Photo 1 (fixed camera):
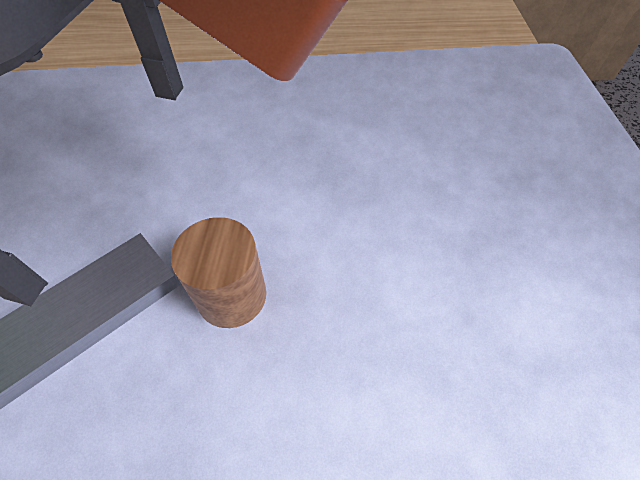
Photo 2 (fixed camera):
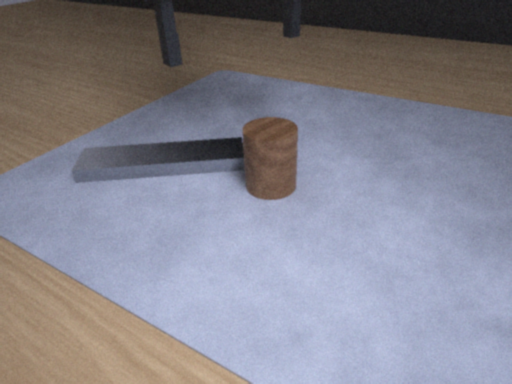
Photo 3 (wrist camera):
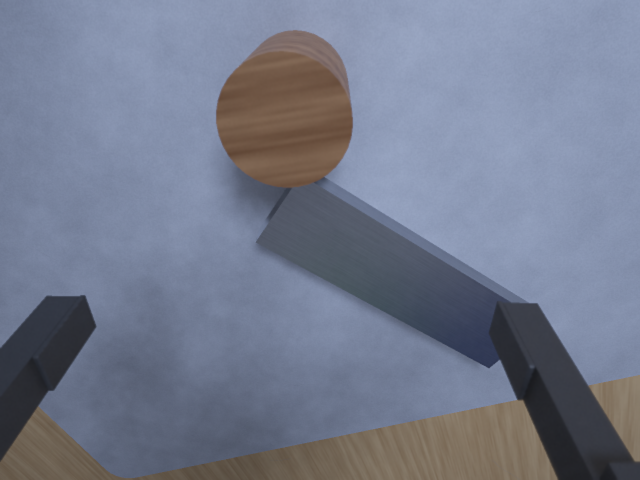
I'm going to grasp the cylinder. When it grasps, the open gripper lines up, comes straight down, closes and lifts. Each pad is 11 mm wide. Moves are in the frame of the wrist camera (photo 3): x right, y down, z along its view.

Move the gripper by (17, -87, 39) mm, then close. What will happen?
A finger catches its edge, and pushes it aside.
